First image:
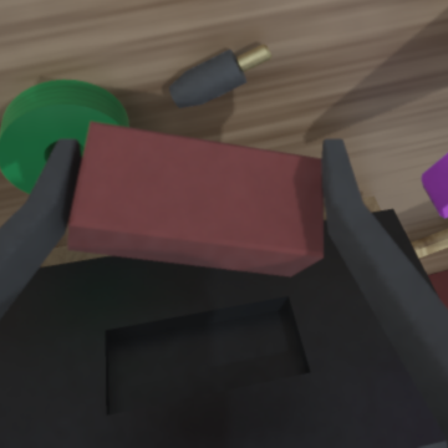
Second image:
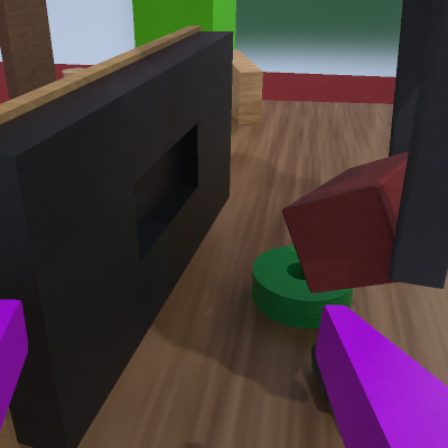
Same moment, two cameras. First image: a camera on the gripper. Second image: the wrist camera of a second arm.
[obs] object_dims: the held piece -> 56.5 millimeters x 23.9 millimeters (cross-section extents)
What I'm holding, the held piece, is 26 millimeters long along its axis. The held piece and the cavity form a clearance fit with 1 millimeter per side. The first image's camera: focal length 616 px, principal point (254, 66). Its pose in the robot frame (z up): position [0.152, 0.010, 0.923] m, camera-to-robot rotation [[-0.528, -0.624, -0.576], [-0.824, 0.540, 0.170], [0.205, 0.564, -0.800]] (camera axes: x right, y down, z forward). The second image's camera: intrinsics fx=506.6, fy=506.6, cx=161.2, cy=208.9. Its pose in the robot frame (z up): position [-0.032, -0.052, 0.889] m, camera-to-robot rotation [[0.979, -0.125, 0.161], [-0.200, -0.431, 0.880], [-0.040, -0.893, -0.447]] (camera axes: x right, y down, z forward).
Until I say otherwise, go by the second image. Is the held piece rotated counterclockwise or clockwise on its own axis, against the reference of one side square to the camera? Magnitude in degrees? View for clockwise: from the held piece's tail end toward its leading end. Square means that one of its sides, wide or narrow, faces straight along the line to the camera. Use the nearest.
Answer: 11° counterclockwise
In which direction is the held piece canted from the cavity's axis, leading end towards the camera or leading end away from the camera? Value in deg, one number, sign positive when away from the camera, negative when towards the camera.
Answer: 22
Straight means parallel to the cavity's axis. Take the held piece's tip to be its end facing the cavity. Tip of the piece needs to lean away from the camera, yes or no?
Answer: No
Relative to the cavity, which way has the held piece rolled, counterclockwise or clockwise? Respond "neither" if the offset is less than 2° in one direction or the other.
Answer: Clockwise
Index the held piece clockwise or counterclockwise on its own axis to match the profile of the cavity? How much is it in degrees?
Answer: 12° counterclockwise
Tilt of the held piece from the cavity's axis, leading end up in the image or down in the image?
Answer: Down
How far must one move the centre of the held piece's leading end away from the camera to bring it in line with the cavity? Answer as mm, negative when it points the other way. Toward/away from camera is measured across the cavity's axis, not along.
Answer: -4.0
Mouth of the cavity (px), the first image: (204, 350)
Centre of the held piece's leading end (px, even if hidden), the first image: (188, 217)
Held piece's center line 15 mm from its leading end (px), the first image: (198, 201)
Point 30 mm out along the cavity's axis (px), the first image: (199, 290)
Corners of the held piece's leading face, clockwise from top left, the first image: (89, 162), (289, 191), (286, 273), (72, 247)
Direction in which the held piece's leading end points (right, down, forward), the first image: [-0.26, 0.47, 0.84]
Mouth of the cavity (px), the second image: (171, 185)
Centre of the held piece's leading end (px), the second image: (330, 223)
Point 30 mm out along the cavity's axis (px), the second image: (261, 195)
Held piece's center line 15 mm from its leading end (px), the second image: (379, 212)
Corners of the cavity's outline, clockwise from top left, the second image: (133, 183), (197, 122), (198, 186), (139, 263)
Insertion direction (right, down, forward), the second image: [-0.93, -0.13, 0.34]
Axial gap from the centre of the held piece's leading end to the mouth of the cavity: 51.6 mm
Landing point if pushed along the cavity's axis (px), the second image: (173, 202)
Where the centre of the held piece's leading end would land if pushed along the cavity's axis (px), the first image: (198, 330)
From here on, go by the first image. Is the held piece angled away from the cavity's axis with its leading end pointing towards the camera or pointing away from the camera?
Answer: Away
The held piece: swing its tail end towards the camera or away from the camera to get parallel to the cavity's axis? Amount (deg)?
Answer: 27° away
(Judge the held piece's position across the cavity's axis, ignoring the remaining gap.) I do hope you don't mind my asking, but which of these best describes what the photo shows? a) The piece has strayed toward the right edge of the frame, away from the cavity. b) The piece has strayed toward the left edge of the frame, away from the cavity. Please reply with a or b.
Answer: b
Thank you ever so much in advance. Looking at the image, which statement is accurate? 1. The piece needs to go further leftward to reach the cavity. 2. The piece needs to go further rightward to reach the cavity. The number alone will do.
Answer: 2
